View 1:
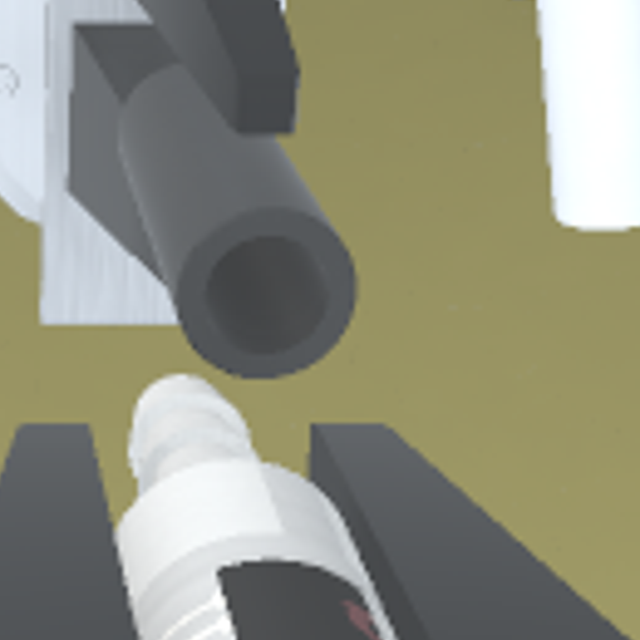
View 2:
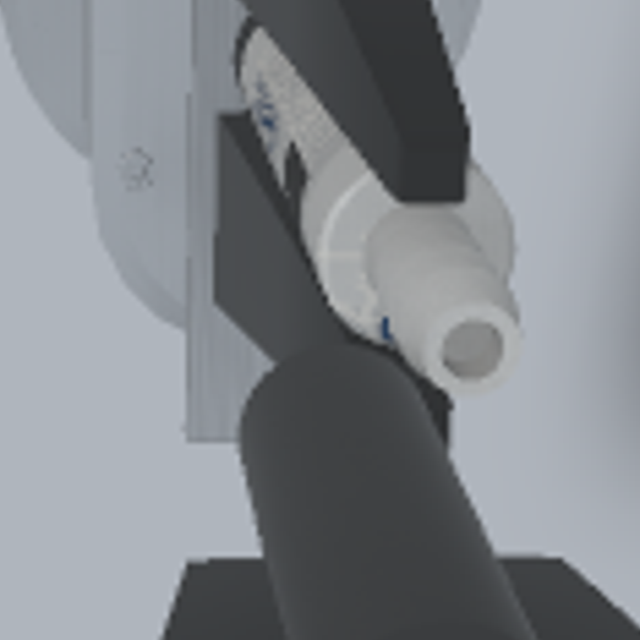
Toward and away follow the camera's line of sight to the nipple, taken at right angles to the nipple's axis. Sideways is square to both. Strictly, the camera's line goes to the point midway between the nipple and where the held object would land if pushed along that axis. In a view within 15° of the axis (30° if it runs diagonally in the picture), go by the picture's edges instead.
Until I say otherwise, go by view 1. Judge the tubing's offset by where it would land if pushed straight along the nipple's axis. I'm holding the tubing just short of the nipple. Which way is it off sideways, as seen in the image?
Right.
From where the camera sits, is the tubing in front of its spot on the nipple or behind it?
in front
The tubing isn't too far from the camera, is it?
No, it isn't.
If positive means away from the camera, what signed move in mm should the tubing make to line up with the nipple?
+7 mm
